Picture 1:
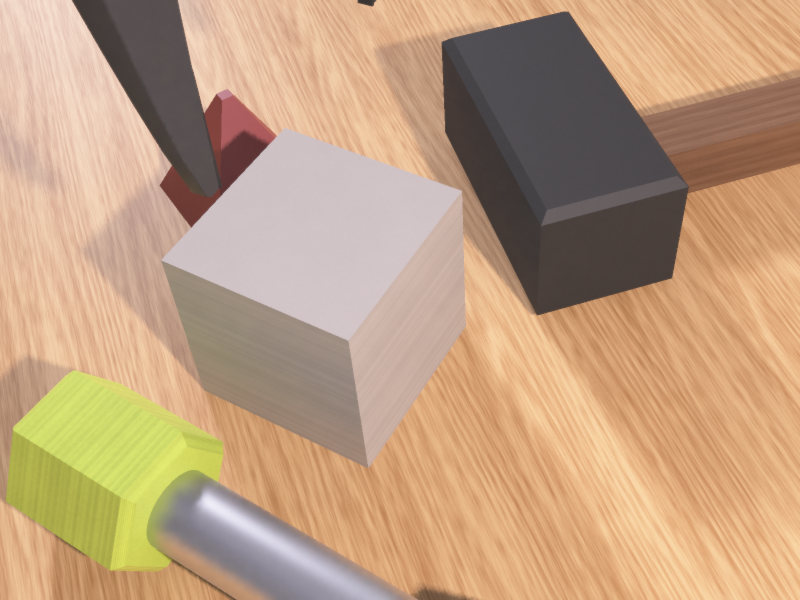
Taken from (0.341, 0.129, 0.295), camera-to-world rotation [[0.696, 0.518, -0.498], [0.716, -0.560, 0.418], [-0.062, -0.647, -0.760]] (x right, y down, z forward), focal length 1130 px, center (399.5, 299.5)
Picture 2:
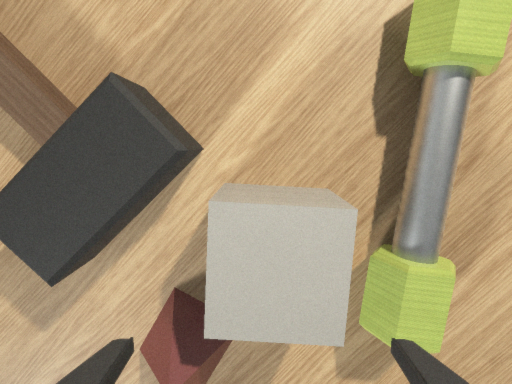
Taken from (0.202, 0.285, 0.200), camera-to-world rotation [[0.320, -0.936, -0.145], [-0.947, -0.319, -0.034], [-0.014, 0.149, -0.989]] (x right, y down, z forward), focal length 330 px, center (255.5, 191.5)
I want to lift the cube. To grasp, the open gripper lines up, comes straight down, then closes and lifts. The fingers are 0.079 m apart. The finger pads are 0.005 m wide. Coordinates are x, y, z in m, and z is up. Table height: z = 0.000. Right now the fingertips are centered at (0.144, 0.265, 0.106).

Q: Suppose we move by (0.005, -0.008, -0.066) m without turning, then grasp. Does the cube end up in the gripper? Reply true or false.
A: true
